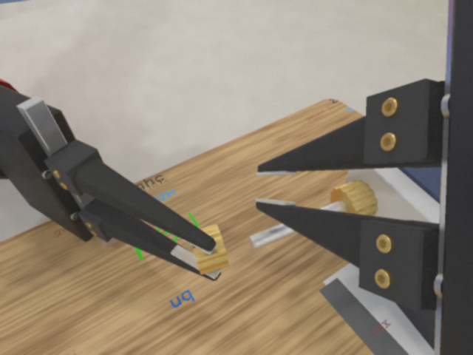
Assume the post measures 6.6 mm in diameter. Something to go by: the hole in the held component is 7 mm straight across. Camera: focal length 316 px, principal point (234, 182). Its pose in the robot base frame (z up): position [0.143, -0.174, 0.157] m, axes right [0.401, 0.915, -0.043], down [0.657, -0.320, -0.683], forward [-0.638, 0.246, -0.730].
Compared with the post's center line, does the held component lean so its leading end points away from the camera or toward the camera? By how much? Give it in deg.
toward, 5°

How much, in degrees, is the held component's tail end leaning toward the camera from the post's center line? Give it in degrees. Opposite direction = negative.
-5

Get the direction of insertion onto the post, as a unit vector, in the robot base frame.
[0.00, 1.00, 0.00]

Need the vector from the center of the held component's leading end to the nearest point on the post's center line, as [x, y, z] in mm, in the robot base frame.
[5.1, 0.0, 0.1]

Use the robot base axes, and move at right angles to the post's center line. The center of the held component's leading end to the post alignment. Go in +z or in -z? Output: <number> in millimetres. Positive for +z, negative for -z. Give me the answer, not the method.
0

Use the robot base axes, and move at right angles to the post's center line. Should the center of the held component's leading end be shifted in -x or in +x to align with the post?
+x

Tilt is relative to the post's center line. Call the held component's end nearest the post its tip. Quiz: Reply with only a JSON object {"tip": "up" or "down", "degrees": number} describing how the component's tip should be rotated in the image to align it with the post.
{"tip": "up", "degrees": 4}

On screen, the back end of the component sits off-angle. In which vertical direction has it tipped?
Up

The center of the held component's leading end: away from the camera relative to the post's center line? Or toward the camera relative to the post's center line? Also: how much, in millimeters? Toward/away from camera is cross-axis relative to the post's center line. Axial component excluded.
away, 3 mm
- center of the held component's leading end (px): (222, 244)
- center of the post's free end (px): (251, 243)
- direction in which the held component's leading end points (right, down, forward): [0.95, -0.27, 0.16]
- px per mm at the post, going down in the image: 2.2
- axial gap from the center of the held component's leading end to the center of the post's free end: 12 mm
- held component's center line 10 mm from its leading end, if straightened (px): (202, 252)
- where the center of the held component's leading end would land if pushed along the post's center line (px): (246, 235)
